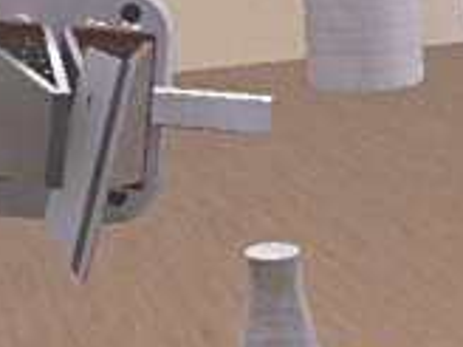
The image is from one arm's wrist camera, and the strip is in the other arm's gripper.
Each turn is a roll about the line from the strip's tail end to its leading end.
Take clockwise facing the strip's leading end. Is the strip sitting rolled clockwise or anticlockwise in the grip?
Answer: Clockwise
